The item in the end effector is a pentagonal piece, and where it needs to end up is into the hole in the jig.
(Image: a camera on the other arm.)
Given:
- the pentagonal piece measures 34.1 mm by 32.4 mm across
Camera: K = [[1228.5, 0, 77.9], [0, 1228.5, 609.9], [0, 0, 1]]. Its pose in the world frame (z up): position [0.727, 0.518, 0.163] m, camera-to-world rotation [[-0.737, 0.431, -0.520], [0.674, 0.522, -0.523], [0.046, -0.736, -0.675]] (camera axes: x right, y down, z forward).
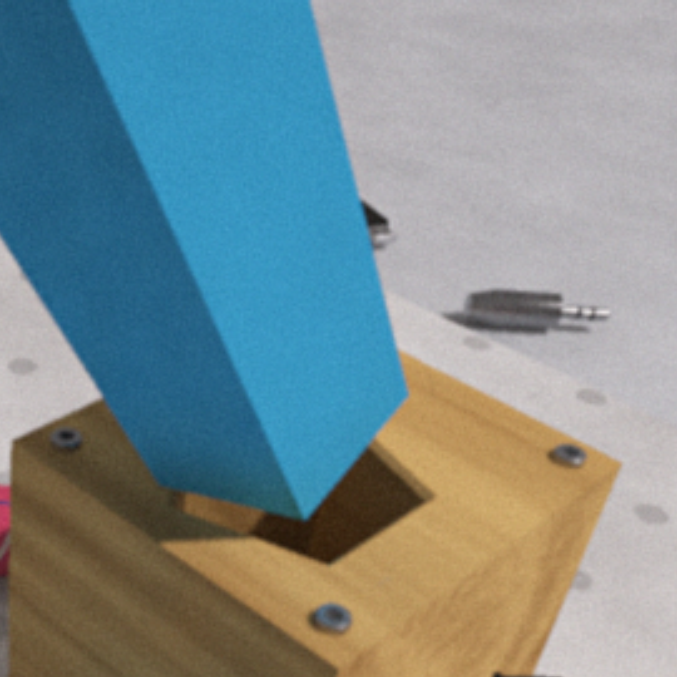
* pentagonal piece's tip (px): (270, 408)
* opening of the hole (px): (293, 474)
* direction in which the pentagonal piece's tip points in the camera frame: [0.36, 0.39, 0.85]
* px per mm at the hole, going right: 7.4
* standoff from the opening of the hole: 9 mm
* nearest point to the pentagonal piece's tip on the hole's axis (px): (305, 416)
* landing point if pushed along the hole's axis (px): (260, 465)
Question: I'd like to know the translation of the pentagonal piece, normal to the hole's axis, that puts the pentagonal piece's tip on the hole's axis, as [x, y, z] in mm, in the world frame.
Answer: [-2.1, 4.2, 0.0]
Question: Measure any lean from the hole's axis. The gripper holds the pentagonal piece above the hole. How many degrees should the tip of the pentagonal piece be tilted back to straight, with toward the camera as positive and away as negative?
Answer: +28°
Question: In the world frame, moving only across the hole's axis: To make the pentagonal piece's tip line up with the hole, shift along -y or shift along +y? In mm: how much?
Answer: 4 mm +y
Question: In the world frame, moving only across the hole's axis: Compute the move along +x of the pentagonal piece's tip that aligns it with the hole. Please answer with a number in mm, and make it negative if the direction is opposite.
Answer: -2
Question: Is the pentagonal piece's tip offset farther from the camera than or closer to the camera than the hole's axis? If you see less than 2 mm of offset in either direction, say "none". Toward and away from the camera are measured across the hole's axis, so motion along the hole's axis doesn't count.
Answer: none
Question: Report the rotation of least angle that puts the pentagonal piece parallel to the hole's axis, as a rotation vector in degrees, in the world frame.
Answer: [0, -33, 0]
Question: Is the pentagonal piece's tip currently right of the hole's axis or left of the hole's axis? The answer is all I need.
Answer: left
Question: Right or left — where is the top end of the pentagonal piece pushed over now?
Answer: It is pushed over to the left.
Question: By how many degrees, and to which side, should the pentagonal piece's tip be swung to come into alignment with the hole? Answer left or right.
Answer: 18 degrees, left
